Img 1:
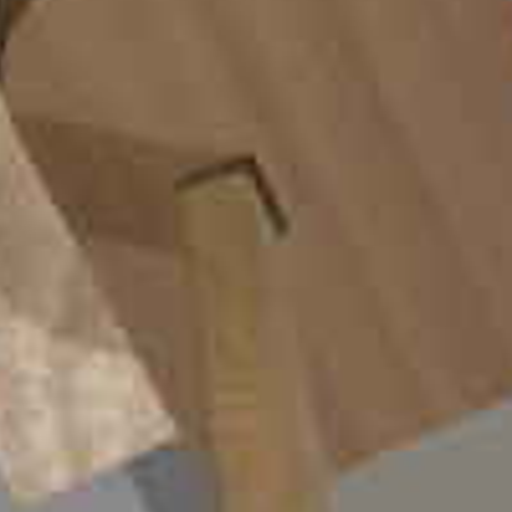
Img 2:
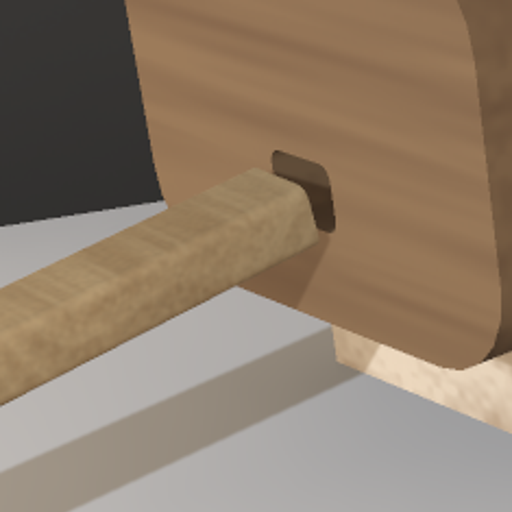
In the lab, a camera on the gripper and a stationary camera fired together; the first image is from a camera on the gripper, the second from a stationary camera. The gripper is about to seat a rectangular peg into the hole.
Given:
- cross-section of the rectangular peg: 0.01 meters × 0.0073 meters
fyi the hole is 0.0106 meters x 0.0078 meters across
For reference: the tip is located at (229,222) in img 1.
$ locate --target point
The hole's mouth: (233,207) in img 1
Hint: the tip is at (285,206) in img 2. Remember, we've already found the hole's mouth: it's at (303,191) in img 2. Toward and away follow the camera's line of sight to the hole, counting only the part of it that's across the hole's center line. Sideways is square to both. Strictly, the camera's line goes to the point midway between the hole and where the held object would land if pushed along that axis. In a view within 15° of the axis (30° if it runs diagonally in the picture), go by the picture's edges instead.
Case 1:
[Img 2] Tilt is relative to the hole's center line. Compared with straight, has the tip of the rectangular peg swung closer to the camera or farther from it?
closer

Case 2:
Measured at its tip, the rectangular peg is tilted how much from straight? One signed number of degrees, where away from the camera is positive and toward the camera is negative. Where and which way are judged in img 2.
-3.1°

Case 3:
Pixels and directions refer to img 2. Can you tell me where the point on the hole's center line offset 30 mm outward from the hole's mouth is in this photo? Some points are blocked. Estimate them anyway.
(41,272)

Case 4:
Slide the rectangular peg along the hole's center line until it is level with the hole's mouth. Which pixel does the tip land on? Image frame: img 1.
(223,211)

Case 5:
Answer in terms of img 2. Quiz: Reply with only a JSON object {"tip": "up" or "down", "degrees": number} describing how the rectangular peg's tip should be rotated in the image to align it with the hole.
{"tip": "down", "degrees": 8.1}

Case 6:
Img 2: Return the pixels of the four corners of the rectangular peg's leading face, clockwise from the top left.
(248,164), (305,187), (321,247), (265,224)

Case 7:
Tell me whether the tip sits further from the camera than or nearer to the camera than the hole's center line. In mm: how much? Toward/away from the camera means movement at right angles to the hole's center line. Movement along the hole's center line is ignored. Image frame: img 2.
0.4 mm further

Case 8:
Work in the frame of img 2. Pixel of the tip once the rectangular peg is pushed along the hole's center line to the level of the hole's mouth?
(304,200)

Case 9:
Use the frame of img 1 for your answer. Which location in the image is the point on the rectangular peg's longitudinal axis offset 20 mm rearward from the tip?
(247,337)

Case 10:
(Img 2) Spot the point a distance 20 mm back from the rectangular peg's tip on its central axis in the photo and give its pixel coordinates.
(121,287)

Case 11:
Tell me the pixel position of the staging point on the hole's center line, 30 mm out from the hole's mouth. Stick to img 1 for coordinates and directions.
(311,362)

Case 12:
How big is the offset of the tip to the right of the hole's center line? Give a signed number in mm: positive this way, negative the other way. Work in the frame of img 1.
-1.0
